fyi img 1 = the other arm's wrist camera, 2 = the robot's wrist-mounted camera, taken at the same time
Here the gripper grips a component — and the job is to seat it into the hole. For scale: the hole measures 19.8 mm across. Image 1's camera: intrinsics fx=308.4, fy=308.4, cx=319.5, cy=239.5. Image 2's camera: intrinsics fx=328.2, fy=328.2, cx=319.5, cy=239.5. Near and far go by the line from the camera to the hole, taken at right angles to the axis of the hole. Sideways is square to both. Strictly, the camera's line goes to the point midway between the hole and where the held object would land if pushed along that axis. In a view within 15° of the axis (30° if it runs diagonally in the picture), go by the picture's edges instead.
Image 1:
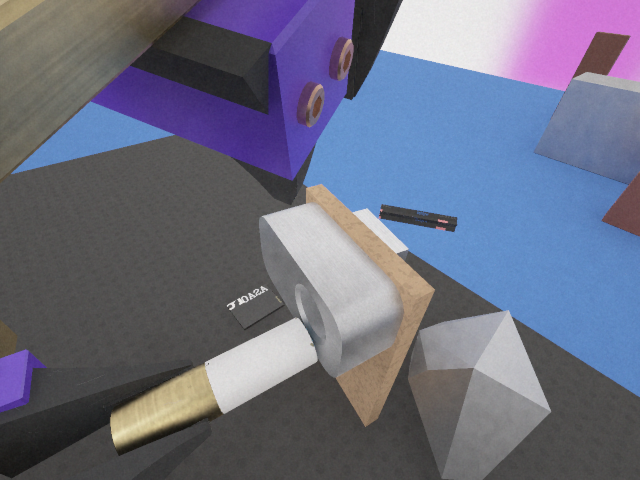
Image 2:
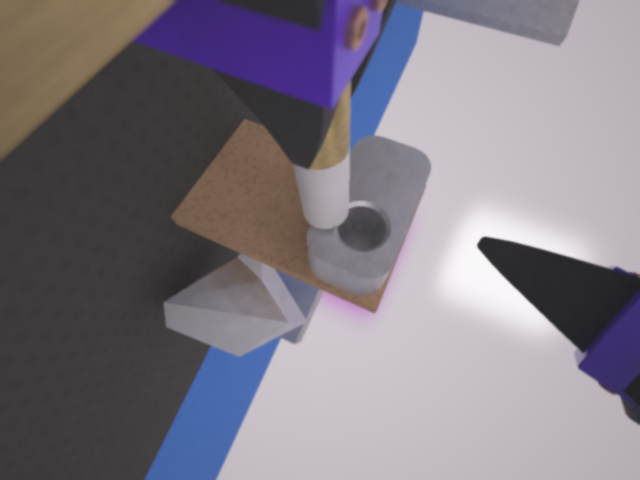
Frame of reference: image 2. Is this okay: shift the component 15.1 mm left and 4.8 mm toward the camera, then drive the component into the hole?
Not yet. That move goes the wrong way. Swing the component's tail end 3.8° right, pivoting on its tip. Shift the component 15.1 mm right and 4.8 mm toward the camera. Then slide it straight in.
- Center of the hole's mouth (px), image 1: (309, 314)
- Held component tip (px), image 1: (306, 339)
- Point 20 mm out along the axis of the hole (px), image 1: (255, 338)
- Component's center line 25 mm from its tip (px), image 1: (245, 371)
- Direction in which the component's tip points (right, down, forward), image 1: [0.87, -0.35, 0.35]
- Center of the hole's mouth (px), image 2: (362, 225)
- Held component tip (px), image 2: (325, 209)
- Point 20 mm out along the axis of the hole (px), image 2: (368, 197)
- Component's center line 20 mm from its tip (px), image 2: (322, 179)
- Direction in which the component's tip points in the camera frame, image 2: [0.07, 0.45, 0.89]
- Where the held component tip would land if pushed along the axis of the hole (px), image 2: (325, 210)
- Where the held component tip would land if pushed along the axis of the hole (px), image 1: (308, 338)
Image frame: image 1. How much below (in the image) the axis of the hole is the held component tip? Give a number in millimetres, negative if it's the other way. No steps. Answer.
7.7
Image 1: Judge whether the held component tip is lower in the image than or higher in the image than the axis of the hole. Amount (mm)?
Lower, 7.7 mm
